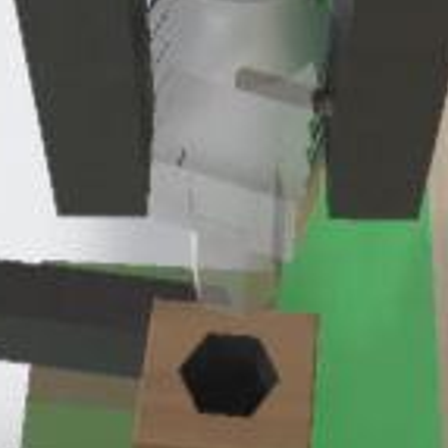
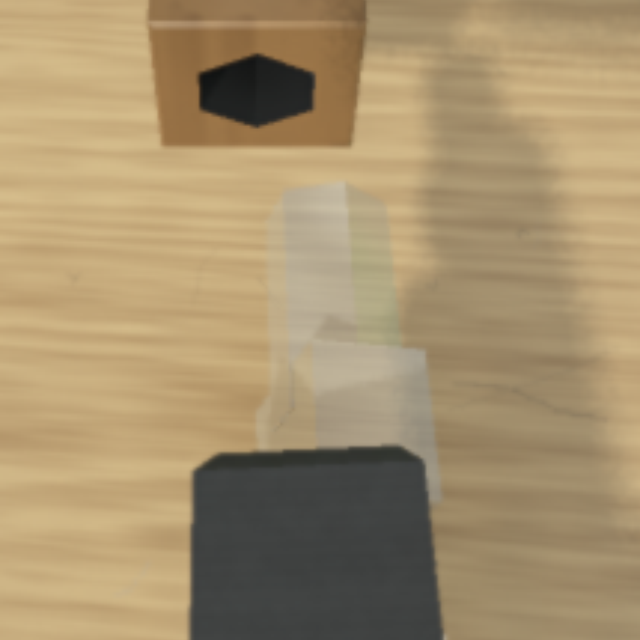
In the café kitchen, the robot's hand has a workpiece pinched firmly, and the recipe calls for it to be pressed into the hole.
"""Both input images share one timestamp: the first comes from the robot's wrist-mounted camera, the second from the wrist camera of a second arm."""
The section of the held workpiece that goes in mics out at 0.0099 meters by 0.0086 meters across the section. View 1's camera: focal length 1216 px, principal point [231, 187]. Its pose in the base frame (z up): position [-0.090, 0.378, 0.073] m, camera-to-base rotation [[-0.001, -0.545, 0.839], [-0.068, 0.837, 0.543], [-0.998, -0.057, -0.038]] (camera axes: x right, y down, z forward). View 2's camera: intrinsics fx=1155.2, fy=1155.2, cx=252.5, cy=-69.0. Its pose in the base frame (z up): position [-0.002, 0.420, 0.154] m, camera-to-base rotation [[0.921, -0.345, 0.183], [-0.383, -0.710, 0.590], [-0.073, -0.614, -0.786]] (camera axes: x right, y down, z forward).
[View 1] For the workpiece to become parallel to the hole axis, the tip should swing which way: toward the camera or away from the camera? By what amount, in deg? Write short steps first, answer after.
If it were straight, the workpiece would be seen about 30° from end-on
It's seen about 31° from end-on
Its back end leans 31 - 30 = 1° away from the camera, so its tip points toward the camera
=> 1 degree away
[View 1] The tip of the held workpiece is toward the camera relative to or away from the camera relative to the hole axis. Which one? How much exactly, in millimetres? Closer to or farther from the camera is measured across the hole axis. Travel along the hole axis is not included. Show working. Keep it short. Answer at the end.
View 1: tip at [235, 281], hole at [229, 374]
View 2: tip at [325, 209], hole at [256, 92]
Let g be the gap along the axis, d the offset away from view 1's camera, and s the offset to the right in view 1
s ≈ 0.7 mm
In view 1 it looks 9.7 mm out along the axis: 0.44 g + 0.9 d - 0.01 s = 9.7
In view 2 it looks 9.3 mm out along the axis: 0.83 g - 0.05 d + 0.55 s = 9.3
Solving: g = 11.1 mm, d = 5.4 mm
=> 5.4 mm away
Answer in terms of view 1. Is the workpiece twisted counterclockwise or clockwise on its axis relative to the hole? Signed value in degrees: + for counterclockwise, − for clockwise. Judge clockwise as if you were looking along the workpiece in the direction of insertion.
-15
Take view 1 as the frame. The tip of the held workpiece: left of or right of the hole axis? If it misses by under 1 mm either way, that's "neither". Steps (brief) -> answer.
Tip at [235, 281], hole at [229, 374]
Gap along the axis ≈ 11.1 mm
Pushed straight in, it lands at [235, 330]
Its miss has a component of 6.3 px right
Scale that way ≈ 8.92 px/mm
Offset = 6.3 / 8.92 = 0.7 mm
=> neither
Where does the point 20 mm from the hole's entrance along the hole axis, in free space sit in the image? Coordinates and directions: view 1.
[228, 283]
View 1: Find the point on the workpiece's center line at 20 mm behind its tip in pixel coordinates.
[237, 169]
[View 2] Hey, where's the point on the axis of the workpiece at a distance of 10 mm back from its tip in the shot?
[333, 331]
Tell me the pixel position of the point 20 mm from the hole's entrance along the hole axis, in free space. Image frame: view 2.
[257, 316]
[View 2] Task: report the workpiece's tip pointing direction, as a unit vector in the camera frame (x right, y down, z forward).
[-0.02, -0.75, 0.66]
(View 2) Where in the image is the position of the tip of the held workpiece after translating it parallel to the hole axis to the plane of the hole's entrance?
[320, 93]
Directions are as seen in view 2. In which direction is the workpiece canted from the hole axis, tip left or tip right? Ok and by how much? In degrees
1 degree left
